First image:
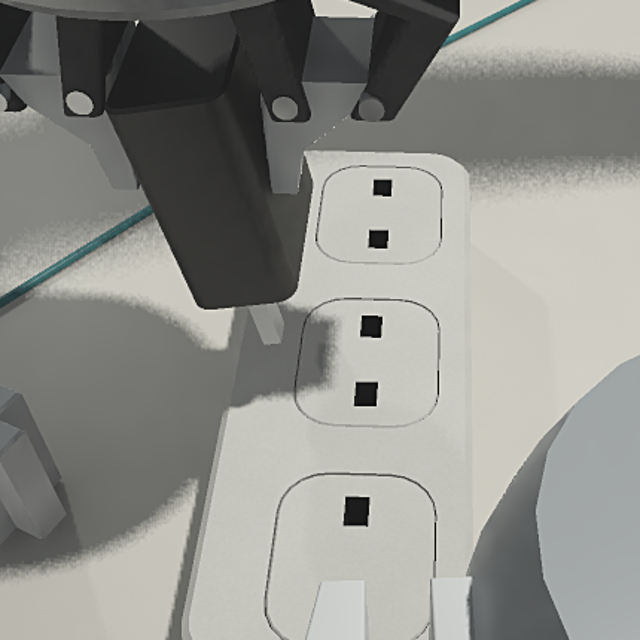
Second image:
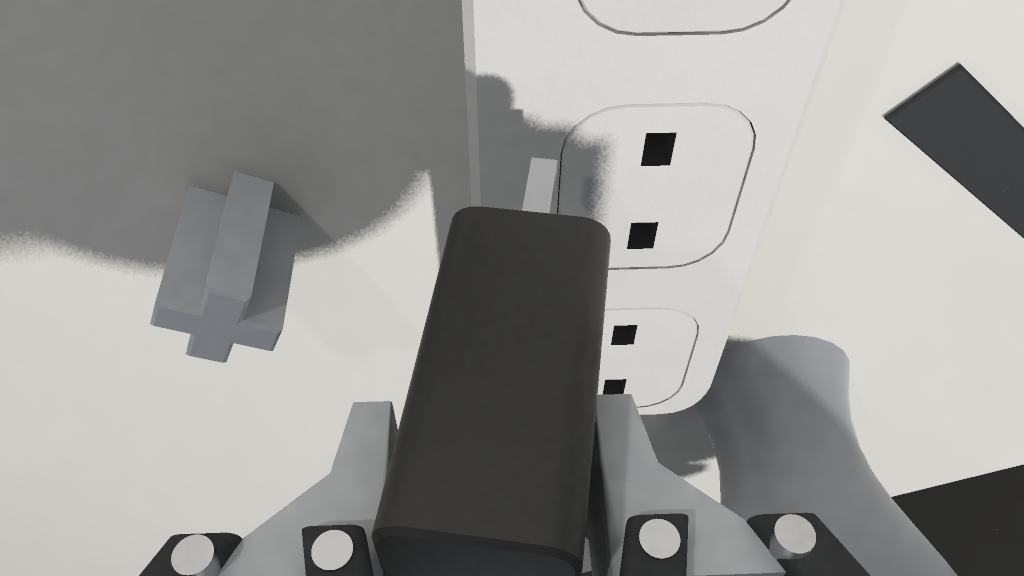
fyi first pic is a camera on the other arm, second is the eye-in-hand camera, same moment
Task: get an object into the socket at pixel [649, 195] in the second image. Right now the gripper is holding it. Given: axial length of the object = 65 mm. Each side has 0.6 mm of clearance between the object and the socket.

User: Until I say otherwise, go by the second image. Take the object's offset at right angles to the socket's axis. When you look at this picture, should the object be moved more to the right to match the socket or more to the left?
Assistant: right
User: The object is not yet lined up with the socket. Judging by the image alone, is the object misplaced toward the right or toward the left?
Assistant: Toward the left
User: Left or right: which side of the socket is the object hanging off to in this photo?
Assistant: left
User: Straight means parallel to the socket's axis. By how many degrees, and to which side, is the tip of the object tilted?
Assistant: 10° to the right
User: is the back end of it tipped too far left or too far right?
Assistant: left
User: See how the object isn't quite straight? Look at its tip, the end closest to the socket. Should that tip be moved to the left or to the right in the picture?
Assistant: Left
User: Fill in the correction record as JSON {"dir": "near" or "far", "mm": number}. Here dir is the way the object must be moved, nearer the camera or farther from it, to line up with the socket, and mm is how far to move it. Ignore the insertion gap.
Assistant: {"dir": "far", "mm": 10.1}
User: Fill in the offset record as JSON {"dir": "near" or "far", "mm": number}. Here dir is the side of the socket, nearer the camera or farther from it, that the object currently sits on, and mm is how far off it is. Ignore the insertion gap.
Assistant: {"dir": "near", "mm": 10.1}
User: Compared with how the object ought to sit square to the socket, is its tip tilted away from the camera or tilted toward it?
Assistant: Away from the camera
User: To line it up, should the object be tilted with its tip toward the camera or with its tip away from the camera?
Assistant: Tilt it 2° with its tip toward the camera.
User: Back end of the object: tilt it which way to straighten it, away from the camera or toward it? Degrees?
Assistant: Away from the camera, 2°
